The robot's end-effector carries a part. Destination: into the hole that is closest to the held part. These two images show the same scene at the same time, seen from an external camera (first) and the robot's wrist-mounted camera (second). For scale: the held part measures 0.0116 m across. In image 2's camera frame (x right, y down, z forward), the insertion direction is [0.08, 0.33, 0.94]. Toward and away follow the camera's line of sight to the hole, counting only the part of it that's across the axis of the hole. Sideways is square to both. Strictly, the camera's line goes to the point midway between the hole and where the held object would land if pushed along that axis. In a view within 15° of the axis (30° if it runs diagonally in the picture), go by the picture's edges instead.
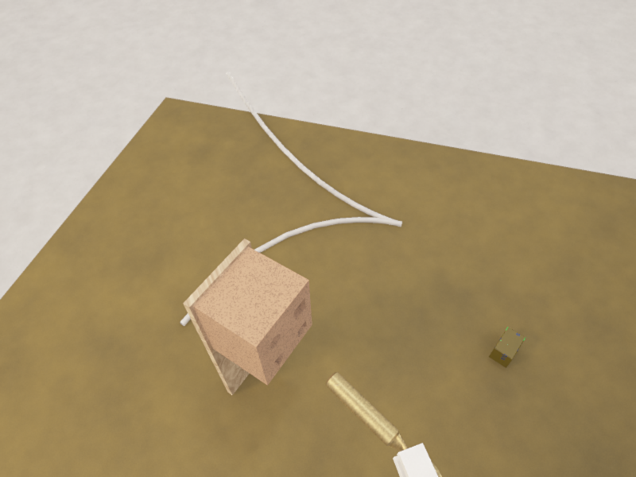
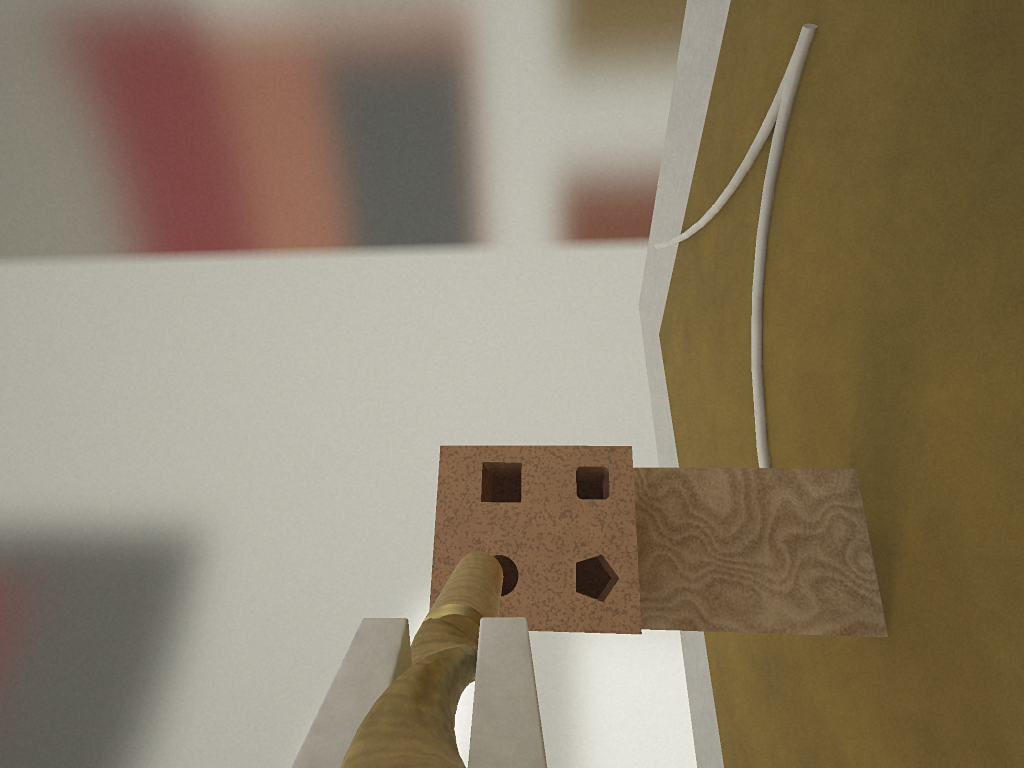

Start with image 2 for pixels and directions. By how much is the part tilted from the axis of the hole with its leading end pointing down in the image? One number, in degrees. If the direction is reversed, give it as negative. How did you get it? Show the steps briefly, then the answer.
Leading end at [479, 575]
50 mm back along its center line: [455, 643]
If it were straight, that would be at [432, 575]
The difference has a component of 68.9 px down in the image
At about 7.21 px/mm, that's 68.9 / 7.21 = 9.6 mm
Its back end leans asin(9.6 / 50) = 11° that way, so its leading end points up in the image
Answer: -11

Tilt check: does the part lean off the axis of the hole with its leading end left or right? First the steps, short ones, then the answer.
Leading end at [479, 575]
50 mm back along its center line: [455, 643]
If it were straight, that would be at [432, 575]
The difference has a component of 23.6 px right
At about 6.58 px/mm, that's 23.6 / 6.58 = 3.6 mm
Its back end leans asin(3.6 / 50) = 4° that way, so its leading end points left
Answer: left

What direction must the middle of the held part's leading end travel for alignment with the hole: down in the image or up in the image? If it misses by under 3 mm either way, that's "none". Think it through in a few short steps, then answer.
Leading end at [479, 575], hole at [498, 575]
Gap along the axis ≈ 44.1 mm
Pushed straight in, it lands at [498, 576]
Its miss has a component of 0.6 px down in the image
Scale that way ≈ 3.37 px/mm
Offset = 0.6 / 3.37 = 0.2 mm
Answer: none
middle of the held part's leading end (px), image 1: [330, 377]
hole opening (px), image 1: [274, 342]
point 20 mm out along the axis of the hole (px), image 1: [299, 357]
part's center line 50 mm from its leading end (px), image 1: [392, 437]
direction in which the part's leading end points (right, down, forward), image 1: [-0.71, -0.59, 0.38]
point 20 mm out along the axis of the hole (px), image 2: [491, 575]
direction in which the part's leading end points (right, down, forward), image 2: [0.01, 0.15, 0.99]
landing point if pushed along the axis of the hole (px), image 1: [274, 342]
